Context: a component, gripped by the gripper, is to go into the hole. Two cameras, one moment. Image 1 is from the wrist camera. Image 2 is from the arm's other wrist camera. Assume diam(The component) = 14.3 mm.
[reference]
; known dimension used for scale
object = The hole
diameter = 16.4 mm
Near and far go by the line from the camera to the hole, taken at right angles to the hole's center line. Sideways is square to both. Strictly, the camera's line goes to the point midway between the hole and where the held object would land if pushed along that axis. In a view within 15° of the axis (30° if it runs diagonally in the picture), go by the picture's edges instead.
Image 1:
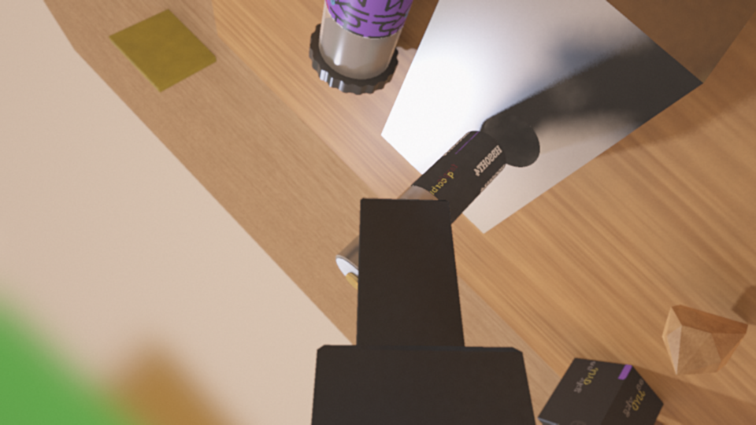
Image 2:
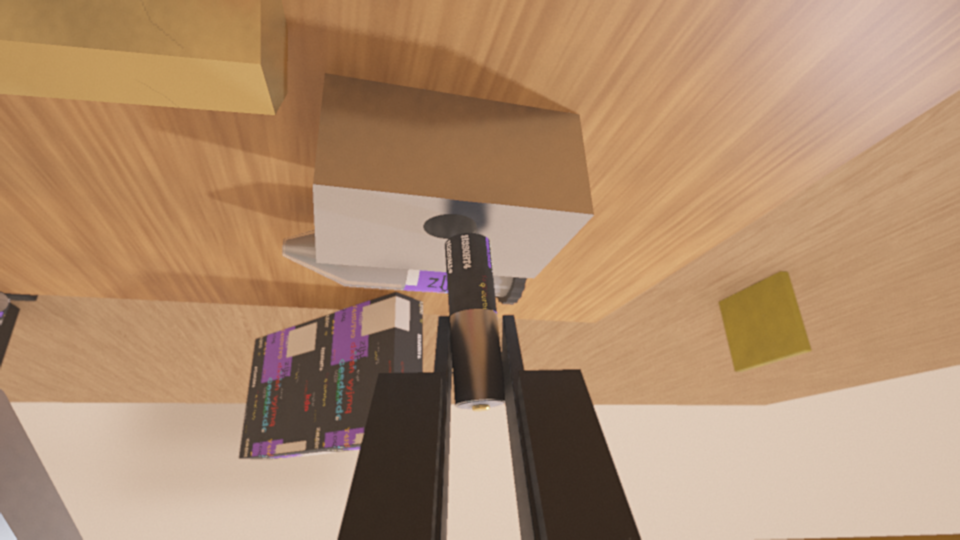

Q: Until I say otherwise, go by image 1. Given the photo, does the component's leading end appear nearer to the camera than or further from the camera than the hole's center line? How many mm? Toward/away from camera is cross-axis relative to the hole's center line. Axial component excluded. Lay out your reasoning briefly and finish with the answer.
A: Image 1: leading end at (483,151), hole at (510,141)
Image 2: leading end at (467,242), hole at (449,227)
Let g be the gap along the axis, d the offset away from image 1's camera, and s the offset downward in image 1
s ≈ -3.1 mm
In image 1 it looks 6.6 mm out along the axis: 0.72 g + 0.69 d + 0.01 s = 6.6
In image 2 it looks 5.3 mm across the axis (right is positive): 0.97 d + 0.24 s = 5.3
Solving: g = 3.2 mm, d = 6.2 mm
So: 6.2 mm further
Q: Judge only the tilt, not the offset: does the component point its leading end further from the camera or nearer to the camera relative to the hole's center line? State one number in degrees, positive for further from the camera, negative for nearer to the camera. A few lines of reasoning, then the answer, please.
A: If it were straight, the component would be seen about 49° from end-on
It's seen about 52° from end-on
Its back end leans 52 - 49 = 3° further from the camera, so its leading end points nearer to the camera
So: -3
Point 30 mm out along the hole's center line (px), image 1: (440,211)
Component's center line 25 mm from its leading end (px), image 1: (426,209)
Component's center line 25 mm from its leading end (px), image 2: (473,318)
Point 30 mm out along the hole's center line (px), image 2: (451,320)
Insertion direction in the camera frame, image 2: [-0.04, -0.92, 0.40]
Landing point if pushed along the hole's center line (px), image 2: (466,233)
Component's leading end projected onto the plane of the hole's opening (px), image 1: (490,145)
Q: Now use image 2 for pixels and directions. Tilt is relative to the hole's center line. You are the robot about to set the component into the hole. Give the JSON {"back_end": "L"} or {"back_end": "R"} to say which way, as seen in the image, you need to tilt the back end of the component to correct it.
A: {"back_end": "L"}
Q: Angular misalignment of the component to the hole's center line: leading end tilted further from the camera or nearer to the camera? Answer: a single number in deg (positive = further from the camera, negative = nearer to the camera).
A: 0
